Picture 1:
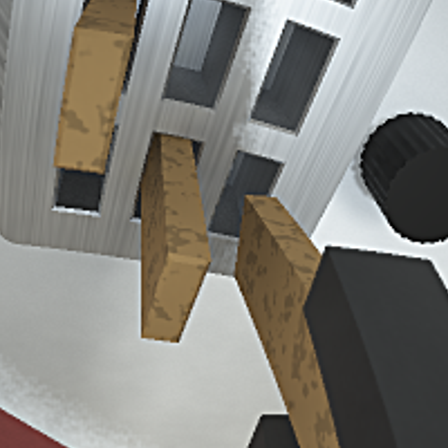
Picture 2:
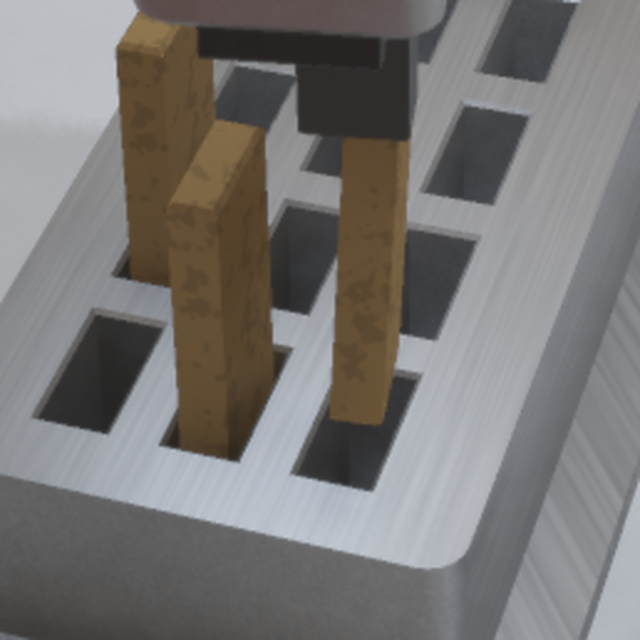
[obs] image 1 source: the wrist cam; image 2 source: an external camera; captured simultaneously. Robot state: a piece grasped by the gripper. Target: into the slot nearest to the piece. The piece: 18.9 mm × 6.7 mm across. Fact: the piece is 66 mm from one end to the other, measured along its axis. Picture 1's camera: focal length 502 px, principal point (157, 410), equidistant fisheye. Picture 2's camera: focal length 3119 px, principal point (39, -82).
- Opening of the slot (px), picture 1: (243, 199)
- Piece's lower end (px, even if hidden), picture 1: (253, 235)
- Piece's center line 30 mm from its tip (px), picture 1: (294, 308)
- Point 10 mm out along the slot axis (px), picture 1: (250, 224)
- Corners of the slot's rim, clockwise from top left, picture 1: (239, 153), (281, 164), (247, 241), (208, 233)
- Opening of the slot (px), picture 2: (357, 423)
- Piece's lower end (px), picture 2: (364, 388)
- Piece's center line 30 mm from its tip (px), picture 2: (375, 176)
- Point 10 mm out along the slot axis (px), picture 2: (356, 365)
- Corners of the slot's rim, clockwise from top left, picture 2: (346, 361), (417, 376), (369, 487), (296, 471)
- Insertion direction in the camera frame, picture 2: [0.07, 0.83, 0.55]
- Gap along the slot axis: 9 mm
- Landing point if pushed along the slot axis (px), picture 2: (365, 442)
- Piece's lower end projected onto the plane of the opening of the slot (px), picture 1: (247, 212)
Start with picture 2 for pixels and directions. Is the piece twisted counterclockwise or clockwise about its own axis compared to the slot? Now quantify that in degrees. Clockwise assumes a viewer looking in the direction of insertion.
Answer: Counterclockwise, 9.7°
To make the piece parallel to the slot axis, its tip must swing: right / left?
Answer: Right
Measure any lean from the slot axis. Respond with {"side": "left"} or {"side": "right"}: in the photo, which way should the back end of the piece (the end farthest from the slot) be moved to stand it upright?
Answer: {"side": "left"}
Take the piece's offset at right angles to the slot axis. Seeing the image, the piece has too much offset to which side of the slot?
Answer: The right
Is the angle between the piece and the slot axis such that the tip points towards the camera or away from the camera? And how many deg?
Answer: Towards, 12.5°
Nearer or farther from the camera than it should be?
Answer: nearer
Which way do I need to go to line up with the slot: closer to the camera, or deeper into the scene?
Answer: Deeper into the scene.
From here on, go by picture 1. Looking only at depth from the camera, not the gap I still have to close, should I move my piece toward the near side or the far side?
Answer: Toward the near side.
